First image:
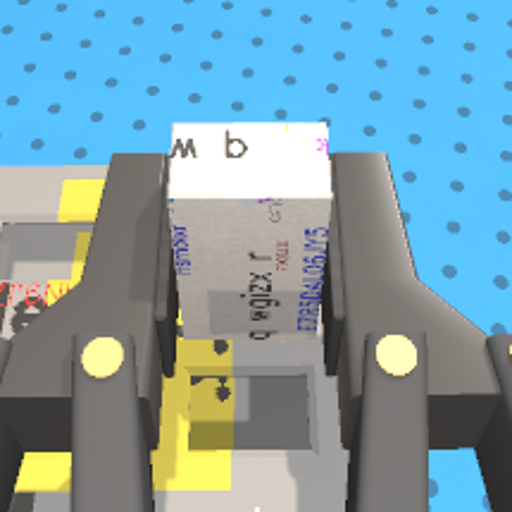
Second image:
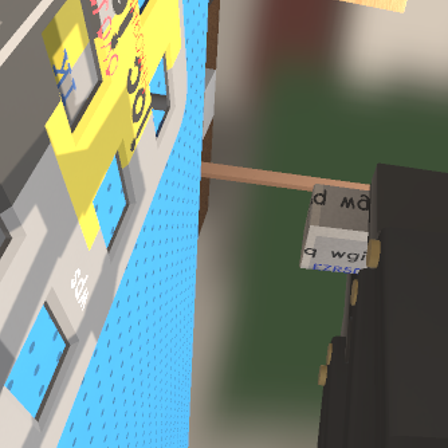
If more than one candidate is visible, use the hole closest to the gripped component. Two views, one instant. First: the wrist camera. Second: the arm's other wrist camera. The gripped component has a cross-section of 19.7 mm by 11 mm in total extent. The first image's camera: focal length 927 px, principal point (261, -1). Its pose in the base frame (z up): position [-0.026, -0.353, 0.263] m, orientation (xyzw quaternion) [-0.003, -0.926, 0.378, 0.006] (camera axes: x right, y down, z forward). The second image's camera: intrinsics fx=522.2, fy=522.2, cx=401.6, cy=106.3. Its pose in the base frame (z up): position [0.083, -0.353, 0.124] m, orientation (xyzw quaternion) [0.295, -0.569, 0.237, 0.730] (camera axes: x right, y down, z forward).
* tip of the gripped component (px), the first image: (249, 305)
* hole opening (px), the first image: (249, 409)
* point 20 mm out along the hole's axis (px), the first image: (249, 364)
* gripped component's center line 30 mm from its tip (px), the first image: (249, 198)
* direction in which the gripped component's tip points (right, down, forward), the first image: [-0.01, 0.70, 0.71]
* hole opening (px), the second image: (116, 202)
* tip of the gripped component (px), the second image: (306, 226)
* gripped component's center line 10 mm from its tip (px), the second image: (348, 231)
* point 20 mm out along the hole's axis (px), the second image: (210, 213)
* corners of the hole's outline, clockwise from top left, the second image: (121, 147), (133, 204), (112, 254), (96, 200)
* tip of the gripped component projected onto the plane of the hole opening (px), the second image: (116, 203)
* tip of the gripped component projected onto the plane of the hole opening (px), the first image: (250, 411)
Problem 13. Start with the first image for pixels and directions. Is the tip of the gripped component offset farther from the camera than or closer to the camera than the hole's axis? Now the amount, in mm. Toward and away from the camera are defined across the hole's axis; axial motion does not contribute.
closer, 0.2 mm
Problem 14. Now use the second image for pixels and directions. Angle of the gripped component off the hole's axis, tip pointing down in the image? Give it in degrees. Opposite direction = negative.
0
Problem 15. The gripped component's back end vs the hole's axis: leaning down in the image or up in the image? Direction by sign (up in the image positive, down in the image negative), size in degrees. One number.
0
